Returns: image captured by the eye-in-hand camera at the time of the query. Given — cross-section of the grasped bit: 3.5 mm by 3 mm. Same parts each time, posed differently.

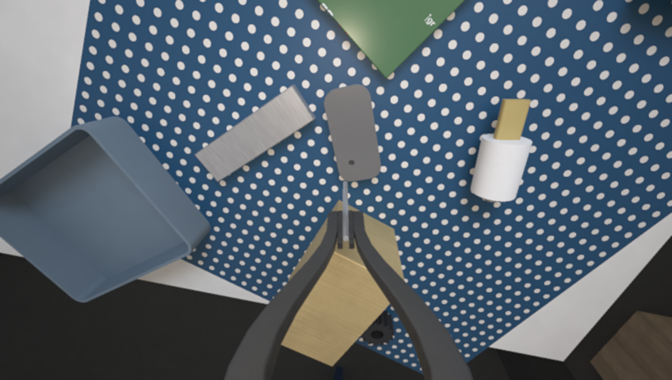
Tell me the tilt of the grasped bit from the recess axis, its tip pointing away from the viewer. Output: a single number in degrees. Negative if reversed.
-2
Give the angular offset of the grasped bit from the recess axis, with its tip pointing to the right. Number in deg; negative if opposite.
-3
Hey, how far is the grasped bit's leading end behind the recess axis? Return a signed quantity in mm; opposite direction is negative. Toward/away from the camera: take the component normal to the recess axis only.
7.8
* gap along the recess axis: 17.8 mm

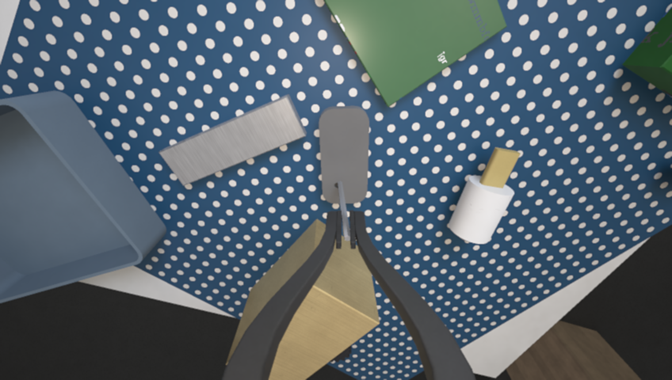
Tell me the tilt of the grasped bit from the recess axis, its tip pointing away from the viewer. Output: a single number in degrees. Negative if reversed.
0
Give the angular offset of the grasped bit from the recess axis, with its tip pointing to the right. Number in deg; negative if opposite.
-2
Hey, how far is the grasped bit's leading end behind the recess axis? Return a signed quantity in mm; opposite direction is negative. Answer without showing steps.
-2.4
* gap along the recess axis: 1.1 mm

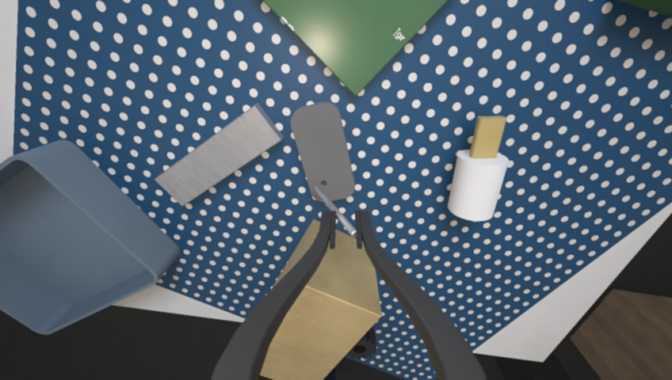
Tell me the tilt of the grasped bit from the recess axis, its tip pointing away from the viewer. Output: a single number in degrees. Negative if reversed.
8
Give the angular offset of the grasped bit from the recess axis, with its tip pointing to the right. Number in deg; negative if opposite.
-22
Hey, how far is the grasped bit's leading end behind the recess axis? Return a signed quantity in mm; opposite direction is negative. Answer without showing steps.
2.2
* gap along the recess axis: 4.3 mm

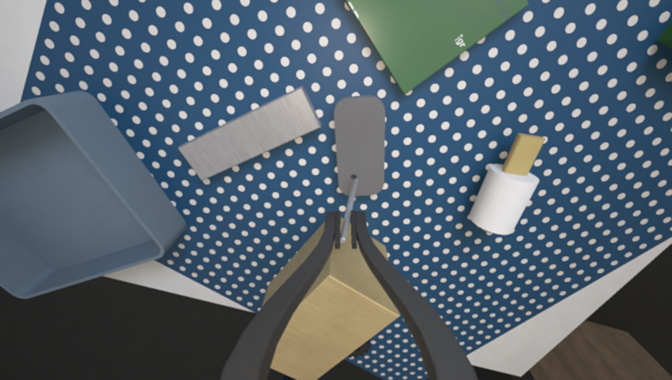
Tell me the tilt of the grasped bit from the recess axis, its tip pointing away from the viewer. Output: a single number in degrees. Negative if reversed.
-3
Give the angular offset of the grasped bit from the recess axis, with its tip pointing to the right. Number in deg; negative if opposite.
9
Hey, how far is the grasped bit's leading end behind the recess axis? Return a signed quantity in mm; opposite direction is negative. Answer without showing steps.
1.0
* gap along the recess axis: 2.2 mm

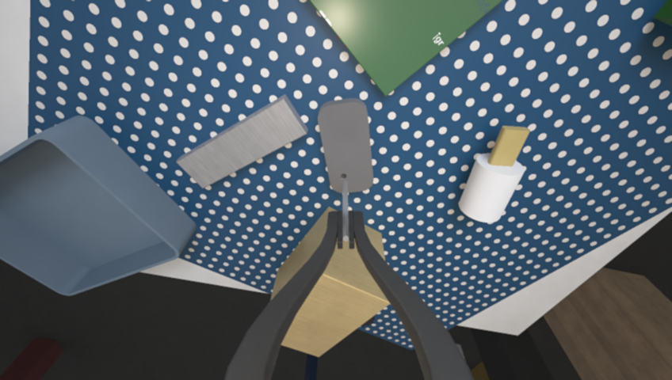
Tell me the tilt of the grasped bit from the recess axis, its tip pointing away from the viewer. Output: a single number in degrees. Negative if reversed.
8
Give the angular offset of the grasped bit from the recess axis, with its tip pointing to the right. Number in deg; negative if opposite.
0
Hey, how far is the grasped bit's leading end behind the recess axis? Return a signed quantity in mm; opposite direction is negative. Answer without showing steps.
-0.7
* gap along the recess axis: 8.9 mm
